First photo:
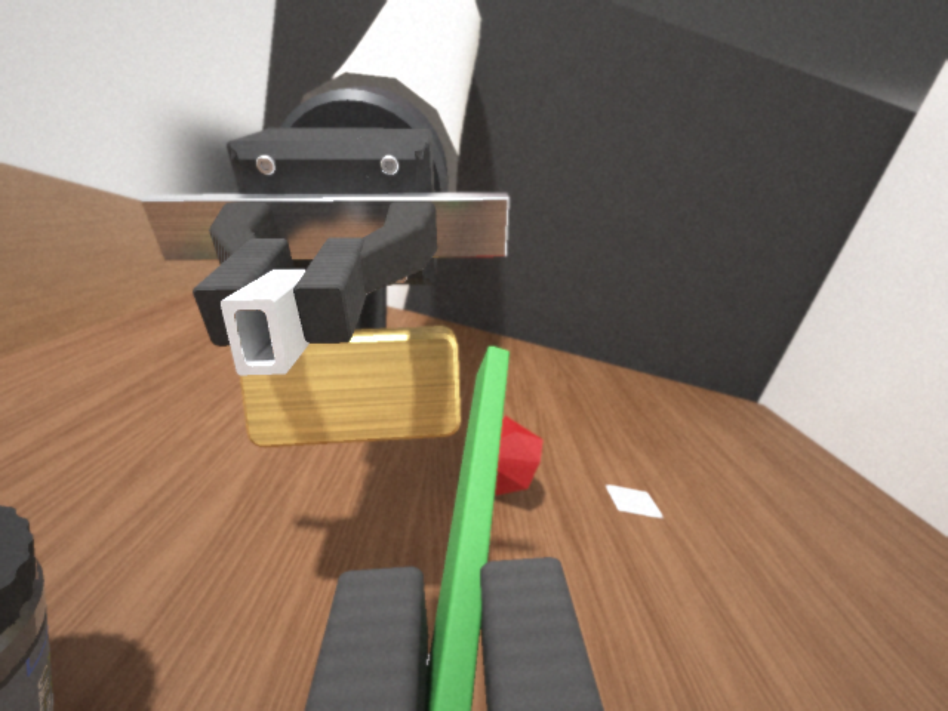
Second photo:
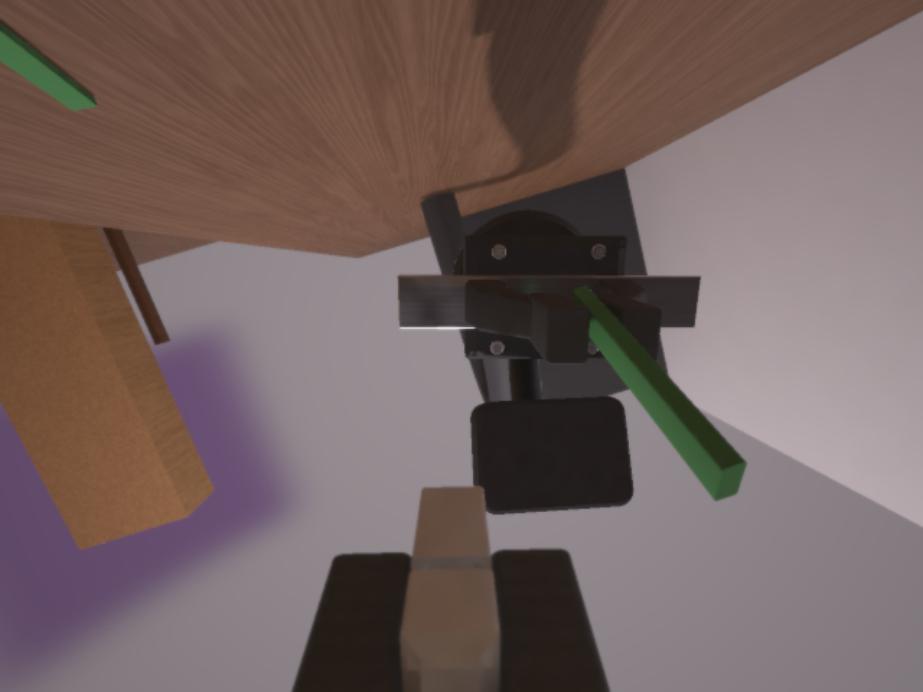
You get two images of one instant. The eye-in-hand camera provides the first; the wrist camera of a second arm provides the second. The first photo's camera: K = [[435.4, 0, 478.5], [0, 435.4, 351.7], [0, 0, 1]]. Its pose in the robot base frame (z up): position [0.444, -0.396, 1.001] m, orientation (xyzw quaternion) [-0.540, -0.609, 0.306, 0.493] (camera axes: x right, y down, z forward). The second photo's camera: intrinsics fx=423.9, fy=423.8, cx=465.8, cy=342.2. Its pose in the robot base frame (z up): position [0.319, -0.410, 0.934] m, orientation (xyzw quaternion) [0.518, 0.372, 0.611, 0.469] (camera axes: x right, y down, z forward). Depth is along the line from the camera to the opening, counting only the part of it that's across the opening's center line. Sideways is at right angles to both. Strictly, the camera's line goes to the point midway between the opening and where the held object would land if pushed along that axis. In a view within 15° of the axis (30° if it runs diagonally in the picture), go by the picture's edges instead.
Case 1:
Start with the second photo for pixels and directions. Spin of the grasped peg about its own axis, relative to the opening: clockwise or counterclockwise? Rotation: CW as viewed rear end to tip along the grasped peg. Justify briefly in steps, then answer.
Across its tip, its midline runs from (718, 486) to (742, 478)
Matched to the opening, that would run from (719, 484) to (741, 480)
So it's rolled about 16° clockwise
Final answer: clockwise
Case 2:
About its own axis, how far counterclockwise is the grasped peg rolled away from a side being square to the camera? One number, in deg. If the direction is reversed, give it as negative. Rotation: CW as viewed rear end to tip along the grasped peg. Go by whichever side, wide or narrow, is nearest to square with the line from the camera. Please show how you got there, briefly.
Across its tip, its midline runs from (718, 486) to (742, 478)
Square to the camera, that would run from (718, 489) to (742, 475)
So it's rolled about 27° counterclockwise
Final answer: +27
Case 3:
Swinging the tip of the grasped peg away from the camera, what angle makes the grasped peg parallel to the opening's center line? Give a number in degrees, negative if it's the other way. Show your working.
Tip at (730, 482)
50 mm back along its center line: (582, 303)
If it were straight, that would be at (608, 377)
The difference has a component of 84.7 px toward the camera
At about 3.84 px/mm, that's 84.7 / 3.84 = 22.1 mm
Its rear end leans asin(22.1 / 50) = 26° that way, so its tip points away from the camera
Final answer: -26
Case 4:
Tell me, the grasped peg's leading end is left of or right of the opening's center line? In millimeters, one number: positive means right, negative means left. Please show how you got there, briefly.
Tip at (730, 482), opening at (453, 529)
Gap along the axis ≈ 2.1 mm
Pushed straight in, it lands at (739, 490)
Its miss has a component of 272.0 px right
Scale that way ≈ 7.2 px/mm
Offset = 272.0 / 7.2 = 37.8 mm
Final answer: +37.8
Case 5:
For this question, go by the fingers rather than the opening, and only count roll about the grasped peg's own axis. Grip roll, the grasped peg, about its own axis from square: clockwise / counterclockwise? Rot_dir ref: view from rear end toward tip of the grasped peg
clockwise
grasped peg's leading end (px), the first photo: (492, 364)
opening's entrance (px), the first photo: (255, 338)
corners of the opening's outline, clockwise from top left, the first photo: (233, 310), (264, 310), (275, 364), (246, 365)
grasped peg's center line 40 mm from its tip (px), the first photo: (455, 629)
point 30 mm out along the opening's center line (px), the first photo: (140, 441)
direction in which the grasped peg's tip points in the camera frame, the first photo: [0.12, -0.72, 0.68]
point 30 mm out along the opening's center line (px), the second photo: (454, 436)
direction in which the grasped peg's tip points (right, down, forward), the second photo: [0.21, 0.59, -0.78]
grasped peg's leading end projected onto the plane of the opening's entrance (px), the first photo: (491, 359)
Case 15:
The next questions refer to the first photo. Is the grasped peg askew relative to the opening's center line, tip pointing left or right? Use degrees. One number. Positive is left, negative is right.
-1
